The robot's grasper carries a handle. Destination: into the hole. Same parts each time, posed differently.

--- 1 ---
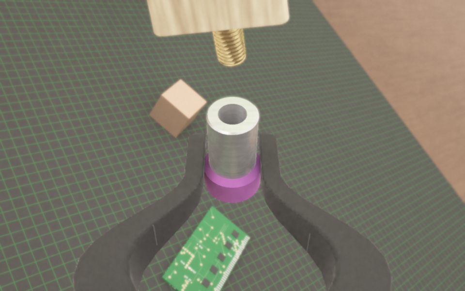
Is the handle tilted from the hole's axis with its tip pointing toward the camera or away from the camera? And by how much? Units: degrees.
4 degrees away
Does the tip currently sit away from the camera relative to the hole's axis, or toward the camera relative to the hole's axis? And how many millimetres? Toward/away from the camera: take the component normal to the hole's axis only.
0.2 mm toward
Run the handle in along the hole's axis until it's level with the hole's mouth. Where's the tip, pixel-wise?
(232, 114)
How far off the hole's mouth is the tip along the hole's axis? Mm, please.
16.9 mm

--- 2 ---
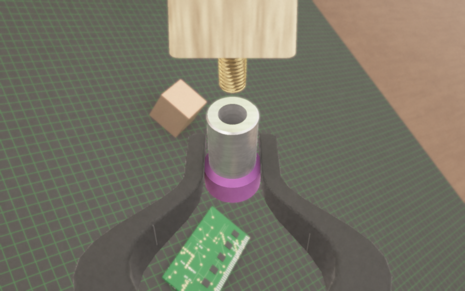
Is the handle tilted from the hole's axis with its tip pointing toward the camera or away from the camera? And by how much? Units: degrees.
0 degrees
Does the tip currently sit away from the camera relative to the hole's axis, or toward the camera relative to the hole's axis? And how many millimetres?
0.0 mm
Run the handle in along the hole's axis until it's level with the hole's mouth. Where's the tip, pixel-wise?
(232, 114)
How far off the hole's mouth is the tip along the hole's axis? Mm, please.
9.2 mm

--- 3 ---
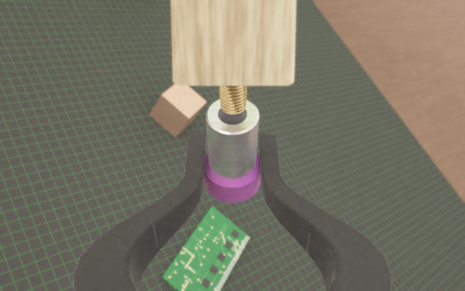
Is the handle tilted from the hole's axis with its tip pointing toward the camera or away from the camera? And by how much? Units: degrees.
0 degrees
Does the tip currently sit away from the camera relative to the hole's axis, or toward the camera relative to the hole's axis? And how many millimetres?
1.3 mm toward
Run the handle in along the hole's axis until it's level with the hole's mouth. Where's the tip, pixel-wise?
(233, 117)
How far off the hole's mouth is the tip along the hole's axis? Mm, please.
3.8 mm
